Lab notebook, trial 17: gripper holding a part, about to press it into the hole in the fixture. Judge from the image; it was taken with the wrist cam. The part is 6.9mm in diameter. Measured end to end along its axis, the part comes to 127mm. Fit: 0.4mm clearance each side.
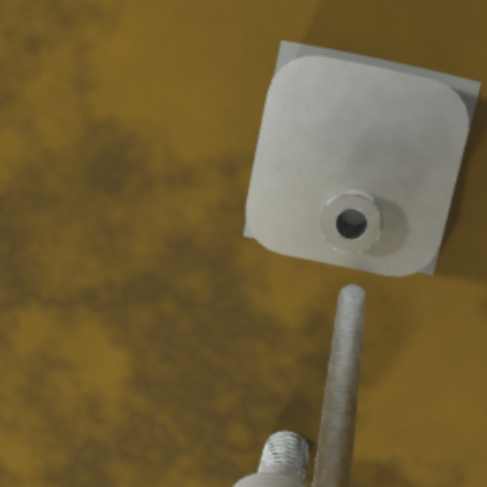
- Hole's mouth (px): (351, 224)
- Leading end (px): (352, 297)
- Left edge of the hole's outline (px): (335, 224)
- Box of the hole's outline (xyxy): [335, 209, 366, 239]
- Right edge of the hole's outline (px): (366, 224)
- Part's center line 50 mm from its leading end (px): (339, 408)
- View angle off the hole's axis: 10 deg
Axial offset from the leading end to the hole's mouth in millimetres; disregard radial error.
Can't tell exactly from nearly end-on: roughly 0 to 14 mm. A side view would help.
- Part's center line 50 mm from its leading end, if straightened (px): (341, 360)
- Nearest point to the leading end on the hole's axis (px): (351, 225)
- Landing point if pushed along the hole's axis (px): (352, 296)
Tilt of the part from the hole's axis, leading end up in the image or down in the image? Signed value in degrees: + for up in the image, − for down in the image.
12
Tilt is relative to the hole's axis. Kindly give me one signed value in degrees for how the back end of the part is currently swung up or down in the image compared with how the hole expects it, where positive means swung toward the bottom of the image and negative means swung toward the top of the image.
+12°
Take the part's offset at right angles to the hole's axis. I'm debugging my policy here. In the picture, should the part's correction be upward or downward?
Upward
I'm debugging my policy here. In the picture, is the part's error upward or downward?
Downward
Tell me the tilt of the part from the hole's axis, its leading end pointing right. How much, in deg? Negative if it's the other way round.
1
